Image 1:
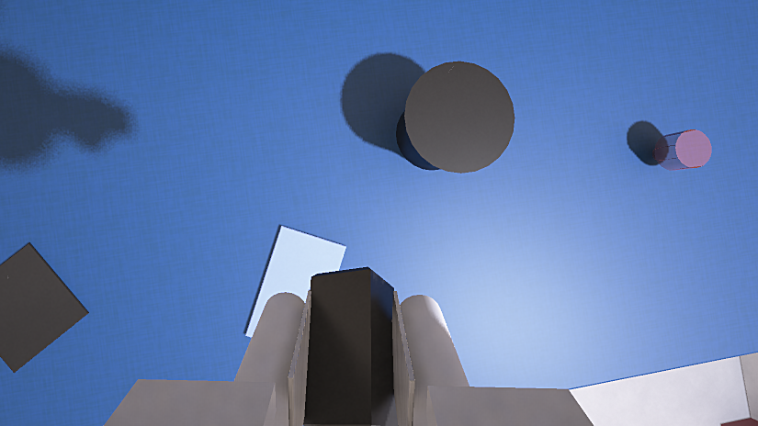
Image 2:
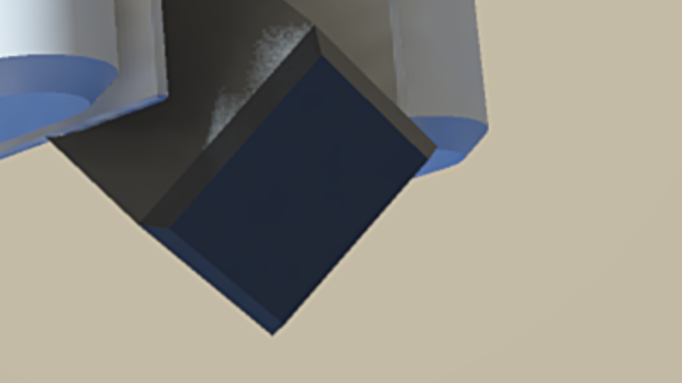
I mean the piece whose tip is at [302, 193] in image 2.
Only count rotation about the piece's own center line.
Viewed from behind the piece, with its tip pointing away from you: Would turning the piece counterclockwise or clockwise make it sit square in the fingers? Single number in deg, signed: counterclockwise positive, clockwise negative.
-25

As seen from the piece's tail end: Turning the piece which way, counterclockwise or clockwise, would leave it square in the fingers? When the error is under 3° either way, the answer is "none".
clockwise

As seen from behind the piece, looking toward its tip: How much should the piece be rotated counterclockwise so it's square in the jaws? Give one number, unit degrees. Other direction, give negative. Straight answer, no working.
-25

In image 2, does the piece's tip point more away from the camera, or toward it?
toward
